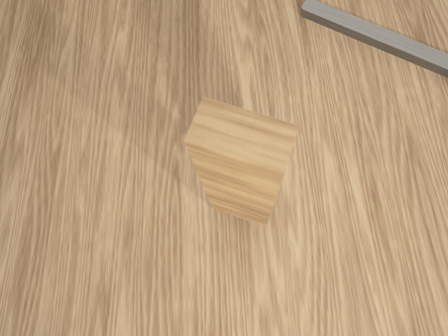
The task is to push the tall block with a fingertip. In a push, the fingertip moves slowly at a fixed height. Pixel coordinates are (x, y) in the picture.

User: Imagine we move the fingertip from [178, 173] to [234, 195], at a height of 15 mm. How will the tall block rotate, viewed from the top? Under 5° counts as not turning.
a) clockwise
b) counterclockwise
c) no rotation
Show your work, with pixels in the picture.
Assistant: In the picture, it goes mostly right.
The center of mass is at [243, 179]. Projected to the push's height, it's at [243, 198].
The push's line passes through the center of mass.
Pushing right, through the center of mass, slides it with almost no turn.
Answer: c
